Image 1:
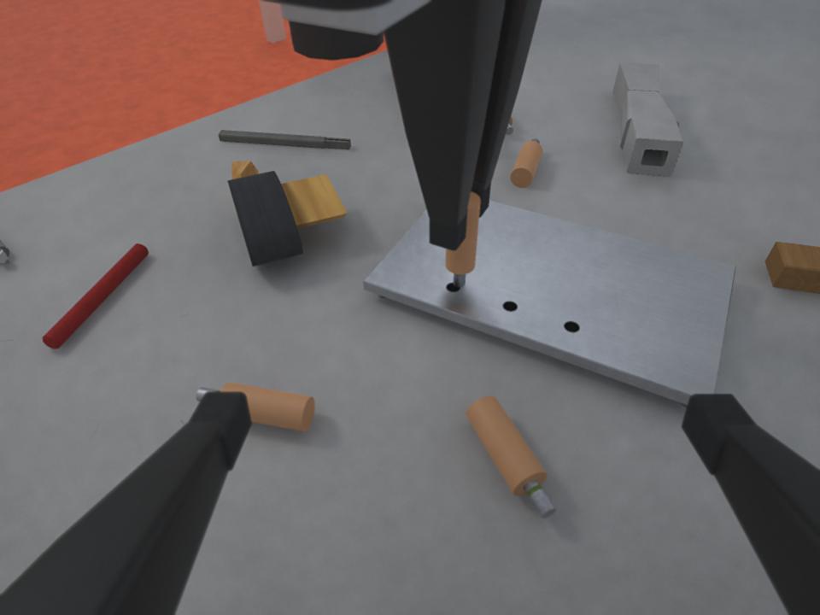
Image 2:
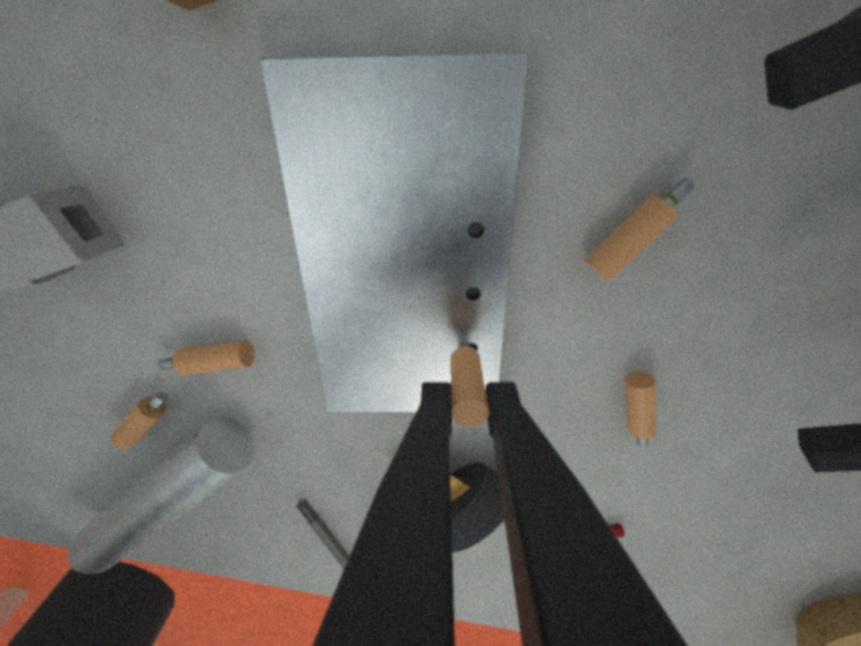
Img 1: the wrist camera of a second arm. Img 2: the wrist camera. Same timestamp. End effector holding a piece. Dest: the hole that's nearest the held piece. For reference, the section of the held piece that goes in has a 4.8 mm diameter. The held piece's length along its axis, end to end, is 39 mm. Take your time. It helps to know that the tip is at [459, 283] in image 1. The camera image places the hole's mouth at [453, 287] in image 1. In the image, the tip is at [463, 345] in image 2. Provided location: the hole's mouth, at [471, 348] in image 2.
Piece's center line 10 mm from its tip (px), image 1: [460, 263]
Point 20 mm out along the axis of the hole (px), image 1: [455, 246]
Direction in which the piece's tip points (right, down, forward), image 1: [0.02, 0.71, 0.70]
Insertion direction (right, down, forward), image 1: [0.02, 0.71, 0.70]
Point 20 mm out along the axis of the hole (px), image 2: [474, 379]
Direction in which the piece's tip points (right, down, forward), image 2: [0.03, -0.48, 0.88]
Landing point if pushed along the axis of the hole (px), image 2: [463, 345]
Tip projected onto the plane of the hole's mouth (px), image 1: [459, 283]

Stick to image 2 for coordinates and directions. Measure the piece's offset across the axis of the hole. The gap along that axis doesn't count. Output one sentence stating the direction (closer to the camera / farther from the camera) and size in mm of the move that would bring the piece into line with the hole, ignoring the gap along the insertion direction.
Move it 2 mm farther from the camera.

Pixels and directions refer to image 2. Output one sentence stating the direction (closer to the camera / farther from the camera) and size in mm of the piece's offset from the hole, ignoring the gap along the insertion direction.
The piece is 2 mm closer to the camera.

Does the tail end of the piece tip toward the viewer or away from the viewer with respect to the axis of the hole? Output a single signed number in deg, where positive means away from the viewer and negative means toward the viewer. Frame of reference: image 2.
0

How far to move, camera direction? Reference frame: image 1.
2 mm toward the camera.
